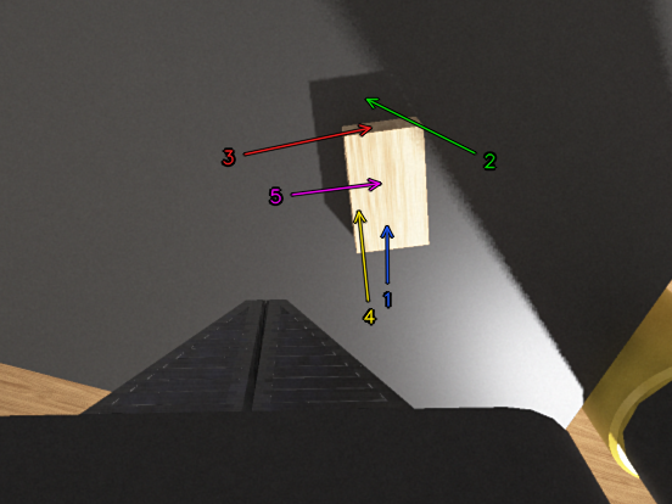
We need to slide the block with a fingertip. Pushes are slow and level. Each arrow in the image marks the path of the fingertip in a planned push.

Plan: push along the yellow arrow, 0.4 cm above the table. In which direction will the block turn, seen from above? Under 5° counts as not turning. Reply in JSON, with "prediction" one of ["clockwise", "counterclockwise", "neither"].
{"prediction": "clockwise"}
